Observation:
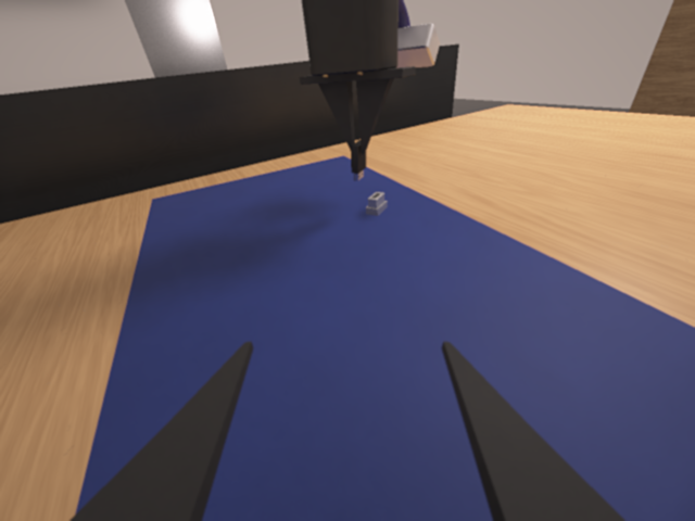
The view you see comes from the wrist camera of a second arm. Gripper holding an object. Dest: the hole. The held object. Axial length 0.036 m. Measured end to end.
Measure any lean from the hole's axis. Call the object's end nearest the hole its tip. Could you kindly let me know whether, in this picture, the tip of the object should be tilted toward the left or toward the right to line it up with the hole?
The tip should be tilted toward the right.
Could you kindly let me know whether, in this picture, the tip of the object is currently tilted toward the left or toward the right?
The tip is tilted toward the left.
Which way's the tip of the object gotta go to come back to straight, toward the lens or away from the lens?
Toward
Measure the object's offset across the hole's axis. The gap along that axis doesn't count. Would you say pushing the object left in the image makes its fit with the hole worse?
Yes
